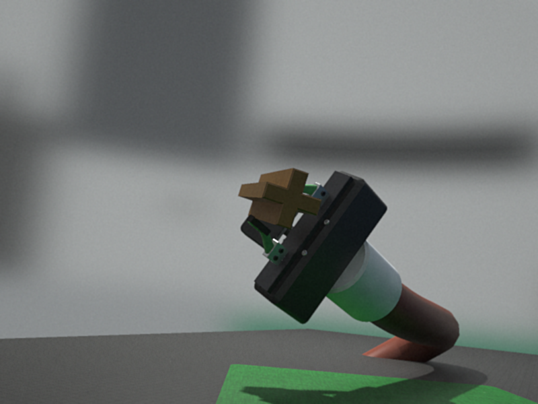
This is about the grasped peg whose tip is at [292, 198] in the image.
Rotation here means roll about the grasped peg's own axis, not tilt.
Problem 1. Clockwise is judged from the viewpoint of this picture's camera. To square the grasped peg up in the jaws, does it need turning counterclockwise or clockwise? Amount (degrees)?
19° clockwise

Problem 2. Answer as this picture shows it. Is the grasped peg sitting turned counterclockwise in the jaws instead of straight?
Yes
